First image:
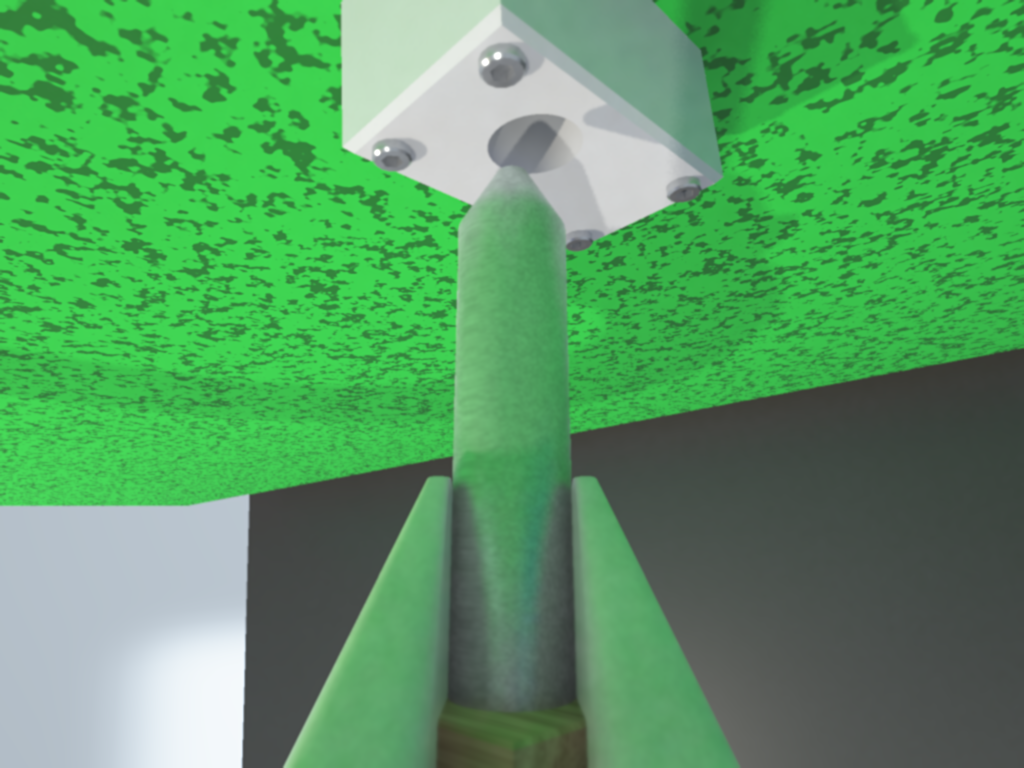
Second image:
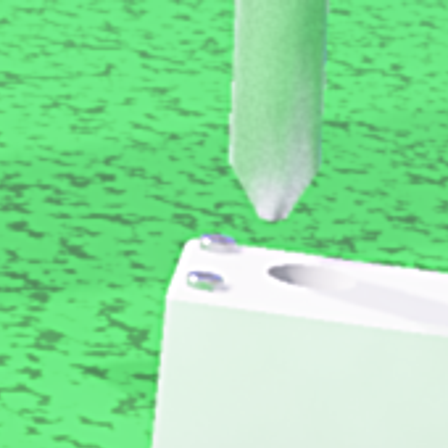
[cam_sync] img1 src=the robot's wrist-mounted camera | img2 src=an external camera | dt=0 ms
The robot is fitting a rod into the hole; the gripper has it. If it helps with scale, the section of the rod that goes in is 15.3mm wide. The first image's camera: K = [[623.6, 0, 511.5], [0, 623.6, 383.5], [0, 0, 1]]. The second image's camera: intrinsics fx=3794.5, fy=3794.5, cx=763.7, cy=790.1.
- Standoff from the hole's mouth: 9.1 mm
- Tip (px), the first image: (512, 174)
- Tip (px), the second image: (272, 216)
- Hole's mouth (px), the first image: (535, 146)
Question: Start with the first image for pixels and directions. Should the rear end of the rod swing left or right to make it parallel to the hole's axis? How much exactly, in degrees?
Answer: 4 degrees right
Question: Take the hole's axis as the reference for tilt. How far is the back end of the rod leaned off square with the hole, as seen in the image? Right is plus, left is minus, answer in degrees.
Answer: -4°
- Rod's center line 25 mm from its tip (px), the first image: (512, 335)
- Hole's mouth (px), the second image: (312, 276)
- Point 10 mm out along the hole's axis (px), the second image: (318, 219)
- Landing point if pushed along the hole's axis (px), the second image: (266, 268)
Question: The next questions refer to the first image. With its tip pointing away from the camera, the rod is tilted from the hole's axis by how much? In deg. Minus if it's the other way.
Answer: 0
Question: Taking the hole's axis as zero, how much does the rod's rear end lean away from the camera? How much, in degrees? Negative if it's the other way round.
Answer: 0
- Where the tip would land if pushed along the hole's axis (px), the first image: (507, 121)
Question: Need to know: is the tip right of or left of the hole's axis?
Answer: Left
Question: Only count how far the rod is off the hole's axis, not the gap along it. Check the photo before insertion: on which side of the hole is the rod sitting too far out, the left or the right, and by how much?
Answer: The left, 4.0 mm
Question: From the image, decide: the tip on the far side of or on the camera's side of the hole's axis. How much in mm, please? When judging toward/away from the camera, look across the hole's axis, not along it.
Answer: 6.8 mm to the camera's side
